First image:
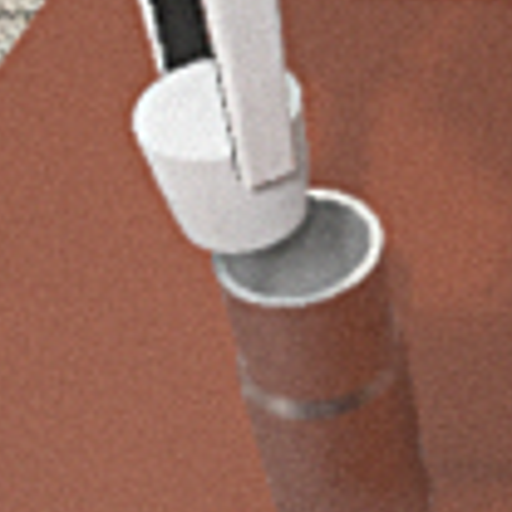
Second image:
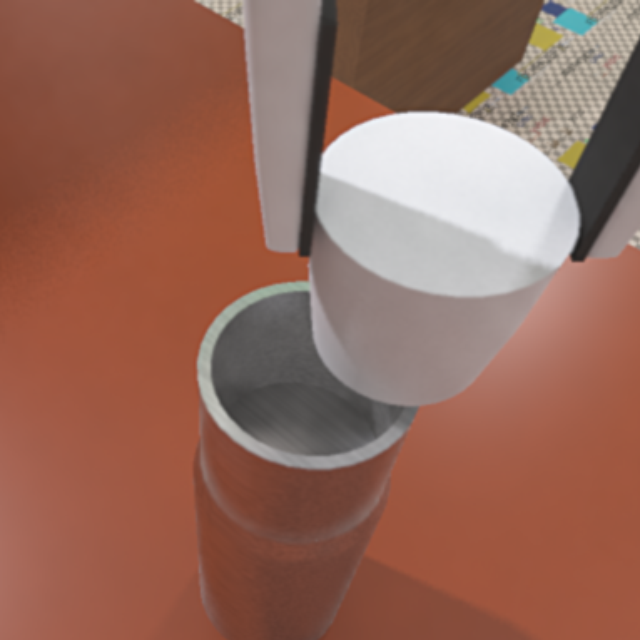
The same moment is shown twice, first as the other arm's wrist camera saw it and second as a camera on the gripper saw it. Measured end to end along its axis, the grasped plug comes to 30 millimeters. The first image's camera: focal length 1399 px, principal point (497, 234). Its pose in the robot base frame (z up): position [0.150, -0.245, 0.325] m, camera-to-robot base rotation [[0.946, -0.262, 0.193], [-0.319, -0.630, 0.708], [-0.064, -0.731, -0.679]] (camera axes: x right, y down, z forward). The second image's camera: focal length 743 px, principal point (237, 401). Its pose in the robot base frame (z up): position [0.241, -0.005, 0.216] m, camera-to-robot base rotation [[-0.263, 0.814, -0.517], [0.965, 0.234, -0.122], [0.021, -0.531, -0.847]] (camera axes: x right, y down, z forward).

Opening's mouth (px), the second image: (310, 367)

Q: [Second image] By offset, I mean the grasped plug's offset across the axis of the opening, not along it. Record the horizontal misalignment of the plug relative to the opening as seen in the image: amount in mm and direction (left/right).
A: 12.9 mm right

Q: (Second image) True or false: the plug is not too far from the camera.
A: False

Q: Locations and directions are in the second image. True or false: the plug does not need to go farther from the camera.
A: True
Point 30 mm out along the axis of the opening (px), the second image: (333, 240)
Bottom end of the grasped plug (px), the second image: (399, 332)
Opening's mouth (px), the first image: (297, 245)

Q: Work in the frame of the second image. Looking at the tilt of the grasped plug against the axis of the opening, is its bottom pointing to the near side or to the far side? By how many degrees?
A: Near side, 1 degree
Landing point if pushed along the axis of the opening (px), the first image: (247, 219)
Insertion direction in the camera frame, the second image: [-0.02, 0.53, 0.85]
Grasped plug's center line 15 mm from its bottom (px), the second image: (419, 271)
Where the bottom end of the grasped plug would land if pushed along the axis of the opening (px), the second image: (395, 344)
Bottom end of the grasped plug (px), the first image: (245, 208)

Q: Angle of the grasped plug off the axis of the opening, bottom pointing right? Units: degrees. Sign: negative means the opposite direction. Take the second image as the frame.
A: 0
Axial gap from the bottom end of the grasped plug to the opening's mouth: 3.5 mm
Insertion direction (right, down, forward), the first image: [0.06, 0.73, 0.68]
